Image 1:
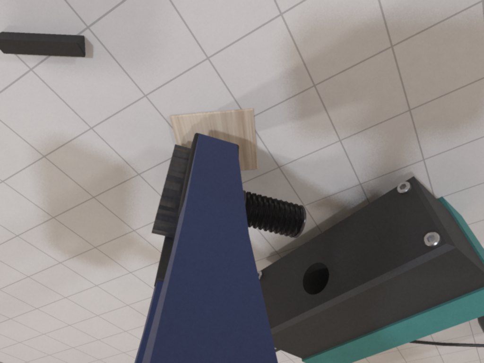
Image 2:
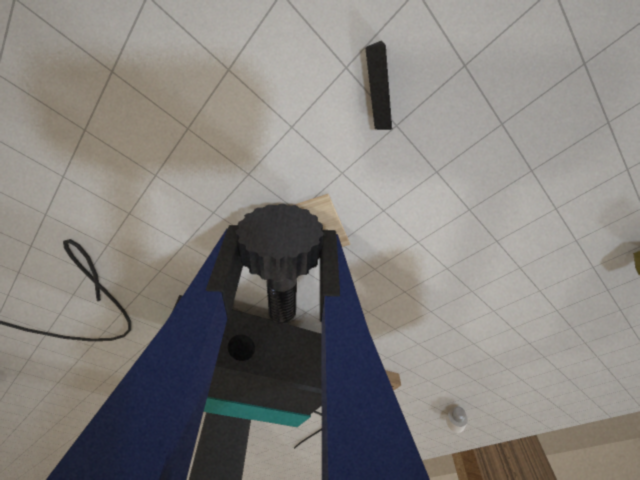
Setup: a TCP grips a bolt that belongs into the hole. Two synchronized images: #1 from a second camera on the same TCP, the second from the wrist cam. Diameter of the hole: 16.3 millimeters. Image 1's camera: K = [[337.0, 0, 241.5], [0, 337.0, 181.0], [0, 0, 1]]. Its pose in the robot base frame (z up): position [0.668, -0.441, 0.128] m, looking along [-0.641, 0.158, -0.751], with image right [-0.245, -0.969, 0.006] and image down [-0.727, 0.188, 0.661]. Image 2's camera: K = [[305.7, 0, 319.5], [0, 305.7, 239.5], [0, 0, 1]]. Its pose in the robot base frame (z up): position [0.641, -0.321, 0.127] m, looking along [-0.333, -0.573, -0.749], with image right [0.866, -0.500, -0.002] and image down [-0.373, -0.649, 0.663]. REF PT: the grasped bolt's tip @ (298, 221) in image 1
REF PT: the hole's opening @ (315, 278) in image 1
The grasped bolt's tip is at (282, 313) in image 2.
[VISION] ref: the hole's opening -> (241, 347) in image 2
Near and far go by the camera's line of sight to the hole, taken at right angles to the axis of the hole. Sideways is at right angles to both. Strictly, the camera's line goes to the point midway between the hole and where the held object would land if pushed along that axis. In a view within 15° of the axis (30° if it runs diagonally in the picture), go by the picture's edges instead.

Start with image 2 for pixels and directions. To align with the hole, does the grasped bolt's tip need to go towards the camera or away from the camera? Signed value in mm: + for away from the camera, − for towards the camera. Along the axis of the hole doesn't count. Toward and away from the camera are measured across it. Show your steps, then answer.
Image 2: tip at (282, 313), hole at (241, 347)
Image 1: tip at (298, 221), hole at (315, 278)
Let g be the gap along the axis, d the offset away from image 2's camera, and s the offset to the right in image 2
s ≈ 8.7 mm
In image 2 it looks 26.8 mm out along the axis: 0.5 g + 0.86 d - 0.04 s = 26.8
In image 1 it looks 17.9 mm out along the axis: 0.71 g + 0.31 d - 0.63 s = 17.9
Solving: g = 25.7 mm, d = 16.6 mm
Final answer: -16.6
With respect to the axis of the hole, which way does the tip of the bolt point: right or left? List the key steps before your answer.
Tip at (282, 313)
50 mm back along its center line: (281, 249)
If it were straight, that would be at (321, 258)
The difference has a component of 37.8 px left
At about 2.1 px/mm, that's 37.8 / 2.1 = 18.0 mm
Its back end leans asin(18.0 / 50) = 21° that way, so its tip points right
Final answer: Right
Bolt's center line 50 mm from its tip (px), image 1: (193, 195)
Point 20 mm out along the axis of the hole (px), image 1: (287, 262)
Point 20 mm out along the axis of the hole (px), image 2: (252, 330)
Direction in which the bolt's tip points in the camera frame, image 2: [-0.07, 0.75, 0.66]
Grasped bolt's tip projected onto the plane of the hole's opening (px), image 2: (267, 334)
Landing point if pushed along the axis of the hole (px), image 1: (333, 245)
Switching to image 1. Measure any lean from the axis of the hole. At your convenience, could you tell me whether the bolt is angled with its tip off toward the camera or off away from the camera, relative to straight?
Toward
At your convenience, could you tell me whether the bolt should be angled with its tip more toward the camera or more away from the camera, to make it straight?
Away
